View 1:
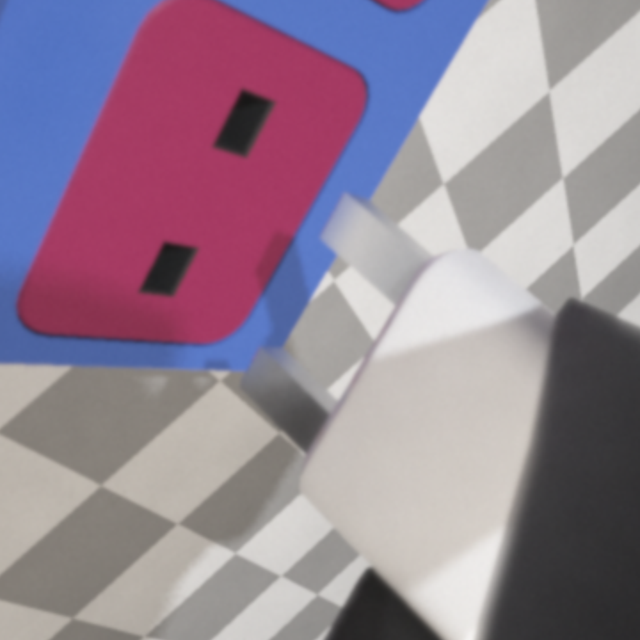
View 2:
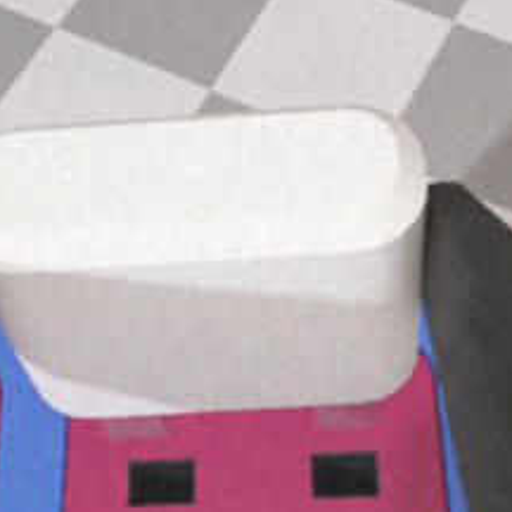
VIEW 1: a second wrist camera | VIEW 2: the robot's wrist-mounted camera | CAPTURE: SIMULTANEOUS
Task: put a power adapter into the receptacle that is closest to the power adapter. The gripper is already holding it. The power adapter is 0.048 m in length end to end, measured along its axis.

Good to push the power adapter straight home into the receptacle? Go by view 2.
Yes. It's lined up and straight, so push it straight in.
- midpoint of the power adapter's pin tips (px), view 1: [298, 292]
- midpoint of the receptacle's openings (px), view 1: [205, 199]
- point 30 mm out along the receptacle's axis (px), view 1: [352, 346]
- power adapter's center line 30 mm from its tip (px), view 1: [464, 448]
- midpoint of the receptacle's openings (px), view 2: [253, 478]
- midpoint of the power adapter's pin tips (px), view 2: [242, 416]
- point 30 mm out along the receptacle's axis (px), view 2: [234, 377]
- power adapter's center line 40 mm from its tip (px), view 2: [192, 224]
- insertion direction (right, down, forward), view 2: [0.05, 0.48, 0.88]
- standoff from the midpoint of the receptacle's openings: 19.4 mm
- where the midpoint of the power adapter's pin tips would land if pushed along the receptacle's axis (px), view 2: [253, 477]
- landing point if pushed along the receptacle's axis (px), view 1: [205, 200]
